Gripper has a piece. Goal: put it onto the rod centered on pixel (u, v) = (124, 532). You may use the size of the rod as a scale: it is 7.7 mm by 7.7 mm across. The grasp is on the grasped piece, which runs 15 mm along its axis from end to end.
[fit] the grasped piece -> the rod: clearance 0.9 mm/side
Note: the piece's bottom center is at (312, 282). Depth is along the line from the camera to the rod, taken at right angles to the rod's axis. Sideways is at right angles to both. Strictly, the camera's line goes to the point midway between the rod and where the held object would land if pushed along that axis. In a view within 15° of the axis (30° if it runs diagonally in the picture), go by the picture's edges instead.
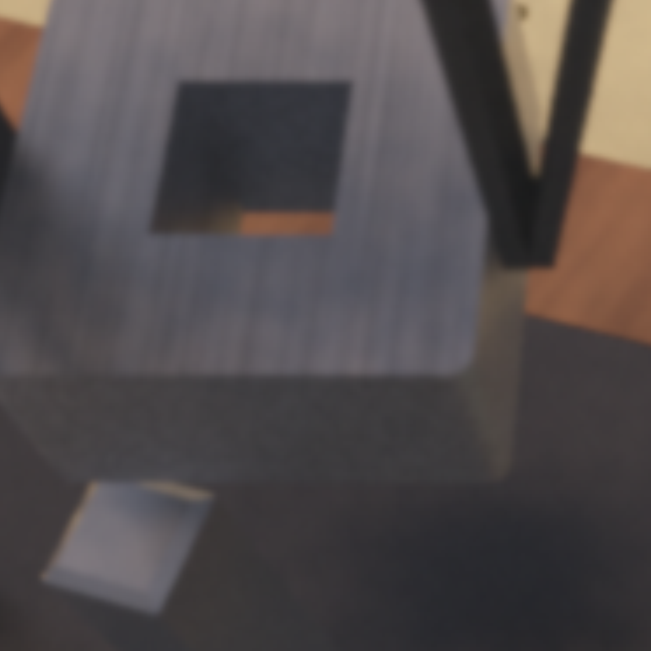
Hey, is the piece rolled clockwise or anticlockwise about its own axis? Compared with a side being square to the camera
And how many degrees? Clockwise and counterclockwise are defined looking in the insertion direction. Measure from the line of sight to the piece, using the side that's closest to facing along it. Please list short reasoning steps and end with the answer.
Across its bottom, its midline runs from (96, 282) to (528, 282)
Square to the camera, that would run from (104, 377) to (510, 193)
So it's rolled about 29° clockwise
Answer: Clockwise, 29°
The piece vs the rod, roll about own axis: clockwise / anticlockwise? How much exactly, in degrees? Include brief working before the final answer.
Across its bottom, its midline runs from (96, 282) to (528, 282)
Matched to the rod, that would run from (117, 228) to (514, 339)
So it's rolled about 17° anticlockwise
Answer: Anticlockwise, 17°
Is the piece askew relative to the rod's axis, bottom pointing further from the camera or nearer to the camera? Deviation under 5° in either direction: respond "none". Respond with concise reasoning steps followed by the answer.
If it were straight, the piece would be seen about 33° from end-on
It's seen about 31° from end-on
Its tail end leans 33 - 31 = 2° nearer to the camera, so its bottom points further from the camera
Answer: none
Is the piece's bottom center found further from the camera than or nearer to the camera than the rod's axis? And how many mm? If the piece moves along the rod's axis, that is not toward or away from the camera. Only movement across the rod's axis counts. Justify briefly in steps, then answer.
Bottom at (312, 282), rod at (124, 532)
Gap along the axis ≈ 6.8 mm
Pushed straight on, it lands at (342, 335)
Its miss has a component of 37.3 px further from the camera
Scale that way ≈ 14.08 px/mm
Offset = 37.3 / 14.08 = 2.6 mm
Answer: Further, 2.6 mm
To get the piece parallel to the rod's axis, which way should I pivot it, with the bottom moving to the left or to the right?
Right
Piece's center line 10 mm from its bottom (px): (272, 198)
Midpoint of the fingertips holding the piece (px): (274, 228)
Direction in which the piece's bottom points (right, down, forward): [0.00, 0.51, 0.86]
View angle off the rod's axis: 31°
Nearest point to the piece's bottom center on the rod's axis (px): (81, 486)
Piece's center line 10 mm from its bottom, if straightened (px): (263, 196)
